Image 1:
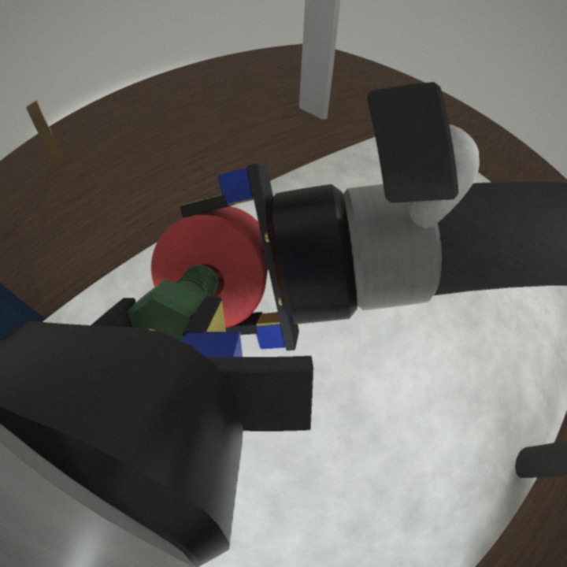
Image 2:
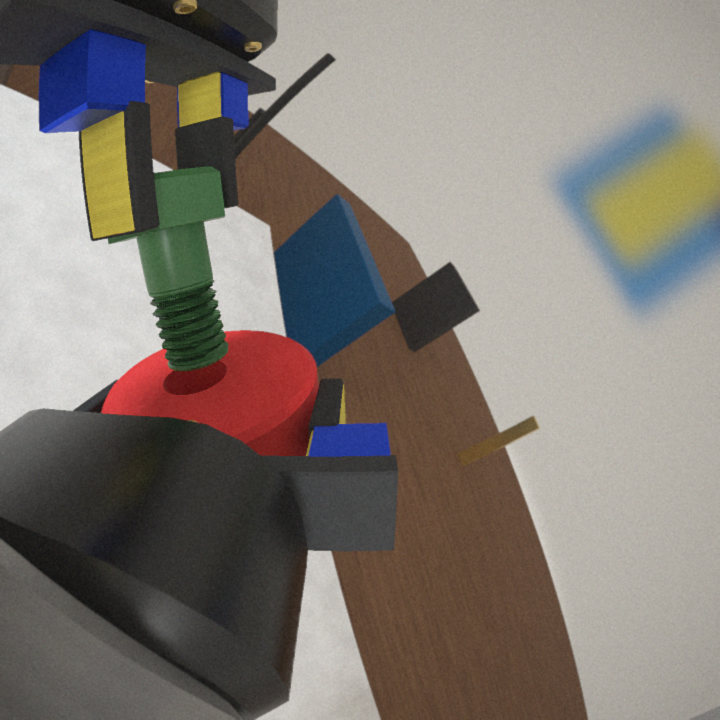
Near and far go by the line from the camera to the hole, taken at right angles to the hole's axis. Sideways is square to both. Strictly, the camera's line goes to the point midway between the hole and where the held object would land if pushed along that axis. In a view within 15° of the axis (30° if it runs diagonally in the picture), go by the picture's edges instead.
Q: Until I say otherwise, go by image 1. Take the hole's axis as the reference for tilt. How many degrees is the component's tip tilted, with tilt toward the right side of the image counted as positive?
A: 3°
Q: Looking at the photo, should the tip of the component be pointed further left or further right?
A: It should be pointed further left.
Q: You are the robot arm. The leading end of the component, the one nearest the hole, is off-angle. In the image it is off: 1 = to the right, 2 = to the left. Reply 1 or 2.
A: 1
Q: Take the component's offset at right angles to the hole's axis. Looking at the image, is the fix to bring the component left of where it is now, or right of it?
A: The fix is to bring it right.
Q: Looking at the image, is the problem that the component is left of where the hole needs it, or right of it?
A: It's left of it.
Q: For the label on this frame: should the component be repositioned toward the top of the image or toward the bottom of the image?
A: Bottom
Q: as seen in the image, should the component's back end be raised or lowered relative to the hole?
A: it should be raised.
